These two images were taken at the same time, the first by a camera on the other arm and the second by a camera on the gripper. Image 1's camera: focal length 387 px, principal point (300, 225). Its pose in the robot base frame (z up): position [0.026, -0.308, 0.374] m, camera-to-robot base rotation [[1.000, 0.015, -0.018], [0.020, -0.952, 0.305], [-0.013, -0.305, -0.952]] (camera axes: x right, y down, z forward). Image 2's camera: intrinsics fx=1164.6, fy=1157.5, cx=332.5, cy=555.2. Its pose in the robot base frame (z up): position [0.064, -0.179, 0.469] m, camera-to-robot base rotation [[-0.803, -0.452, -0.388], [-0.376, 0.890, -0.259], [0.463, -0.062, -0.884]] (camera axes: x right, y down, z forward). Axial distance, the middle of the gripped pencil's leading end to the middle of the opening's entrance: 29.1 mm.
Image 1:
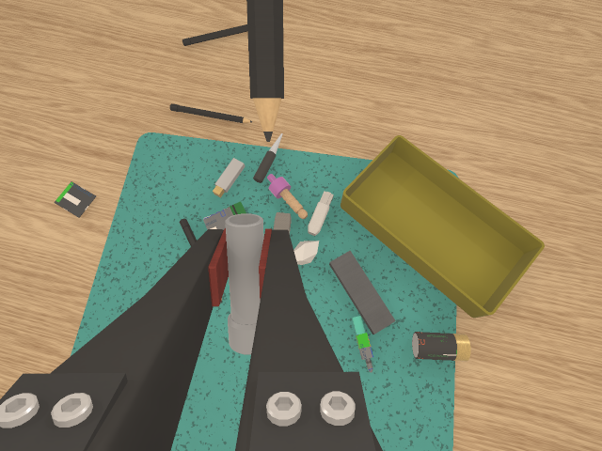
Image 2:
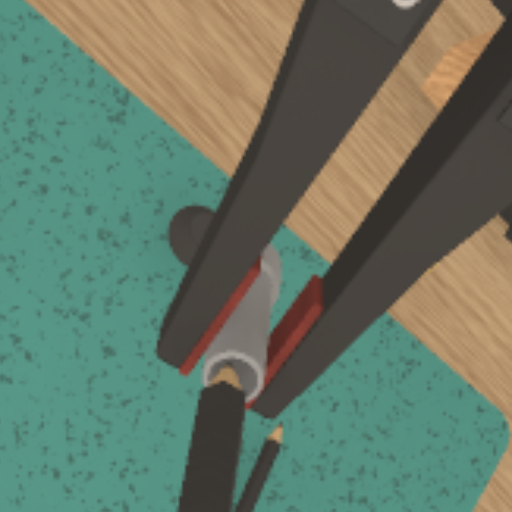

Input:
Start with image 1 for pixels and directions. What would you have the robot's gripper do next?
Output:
Tilt the gripped pencil's back end 3° closer to the camera, pivoting on its leading end. Move the gripped pencil 8 mm left and 21 mm farther from the camera. Then guide it straight in.
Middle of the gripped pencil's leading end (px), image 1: (268, 141)
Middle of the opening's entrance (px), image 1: (244, 219)
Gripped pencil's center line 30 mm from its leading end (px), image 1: (265, 17)
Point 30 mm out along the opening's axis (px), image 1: (240, 129)
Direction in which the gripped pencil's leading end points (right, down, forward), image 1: [0.00, 0.95, 0.31]
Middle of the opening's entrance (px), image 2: (232, 379)
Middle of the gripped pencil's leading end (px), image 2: (229, 364)
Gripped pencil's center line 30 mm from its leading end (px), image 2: (211, 472)
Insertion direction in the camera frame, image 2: [0.01, -0.66, 0.75]
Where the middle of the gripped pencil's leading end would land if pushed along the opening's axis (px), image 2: (240, 284)
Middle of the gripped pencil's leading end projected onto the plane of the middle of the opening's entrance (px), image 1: (270, 241)

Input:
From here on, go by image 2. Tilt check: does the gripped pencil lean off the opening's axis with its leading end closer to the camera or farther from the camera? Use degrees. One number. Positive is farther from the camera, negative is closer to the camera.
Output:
-2

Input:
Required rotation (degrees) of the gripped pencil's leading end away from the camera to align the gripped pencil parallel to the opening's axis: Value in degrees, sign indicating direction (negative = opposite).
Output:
2
